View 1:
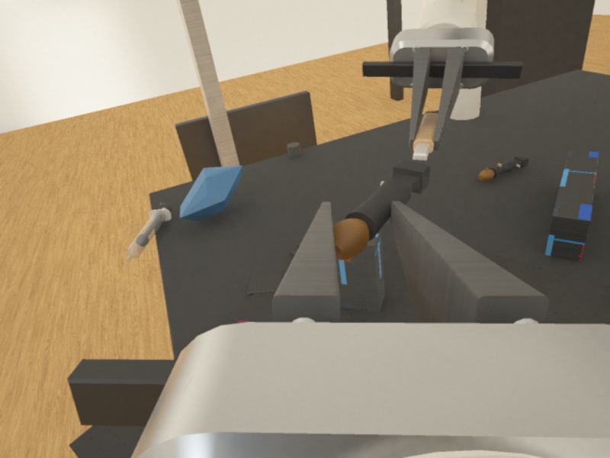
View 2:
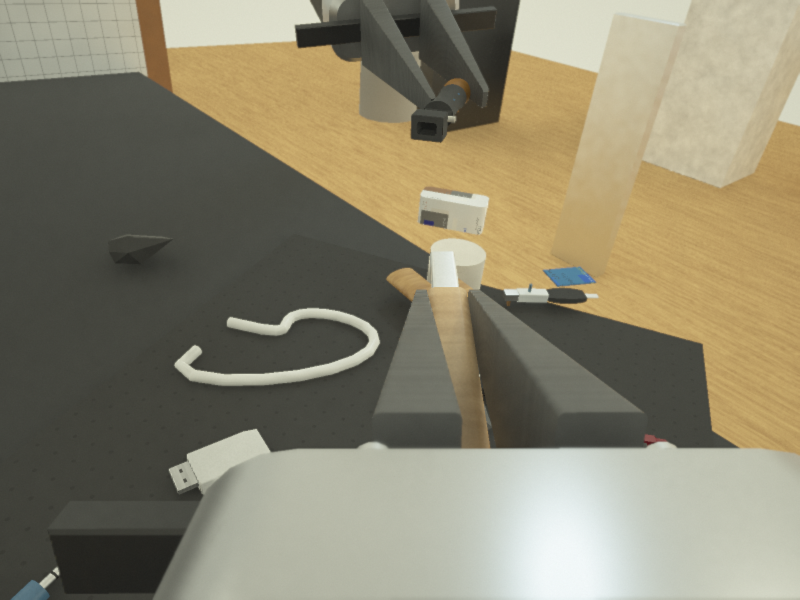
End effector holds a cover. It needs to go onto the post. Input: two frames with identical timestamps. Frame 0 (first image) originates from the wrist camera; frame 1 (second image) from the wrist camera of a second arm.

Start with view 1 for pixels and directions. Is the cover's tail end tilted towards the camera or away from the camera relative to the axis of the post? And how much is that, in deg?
Away, 9°
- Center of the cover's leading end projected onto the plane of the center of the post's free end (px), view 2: (434, 215)
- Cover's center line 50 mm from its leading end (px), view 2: (453, 96)

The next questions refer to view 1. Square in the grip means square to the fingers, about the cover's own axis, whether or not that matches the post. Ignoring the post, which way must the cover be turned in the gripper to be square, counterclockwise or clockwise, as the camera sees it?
It must be turned clockwise in the gripper.
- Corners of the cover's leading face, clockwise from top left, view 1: (401, 159), (430, 164), (428, 186), (400, 180)
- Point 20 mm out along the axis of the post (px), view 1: (416, 169)
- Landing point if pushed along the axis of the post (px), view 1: (427, 132)
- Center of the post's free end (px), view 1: (419, 157)

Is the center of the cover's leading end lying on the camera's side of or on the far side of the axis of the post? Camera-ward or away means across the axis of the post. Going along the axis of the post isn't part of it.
Camera's side

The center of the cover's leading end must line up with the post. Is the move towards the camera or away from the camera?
Away
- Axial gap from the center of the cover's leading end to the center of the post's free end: 64 mm
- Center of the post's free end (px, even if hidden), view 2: (441, 255)

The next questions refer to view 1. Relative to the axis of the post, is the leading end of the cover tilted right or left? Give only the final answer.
Right
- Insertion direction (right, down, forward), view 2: [0.00, 0.65, -0.76]
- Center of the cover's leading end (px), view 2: (426, 128)
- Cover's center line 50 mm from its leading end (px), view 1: (357, 229)
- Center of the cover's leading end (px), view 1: (415, 172)
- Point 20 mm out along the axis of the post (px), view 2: (438, 221)

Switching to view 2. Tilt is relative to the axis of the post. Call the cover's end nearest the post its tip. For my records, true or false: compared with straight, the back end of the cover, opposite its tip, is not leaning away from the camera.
False

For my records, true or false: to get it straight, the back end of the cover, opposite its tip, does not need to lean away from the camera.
True
